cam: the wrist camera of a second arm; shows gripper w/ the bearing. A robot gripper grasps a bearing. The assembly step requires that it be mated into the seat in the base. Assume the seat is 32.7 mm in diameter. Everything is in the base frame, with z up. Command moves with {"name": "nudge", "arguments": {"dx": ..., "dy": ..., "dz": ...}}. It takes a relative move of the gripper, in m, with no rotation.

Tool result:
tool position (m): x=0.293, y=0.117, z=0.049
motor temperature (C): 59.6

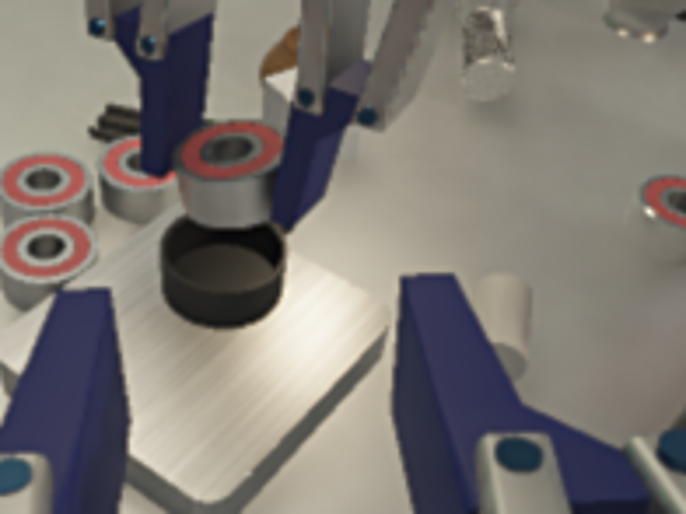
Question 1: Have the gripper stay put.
{"name": "nudge", "arguments": {"dx": 0.000, "dy": 0.000, "dz": 0.000}}
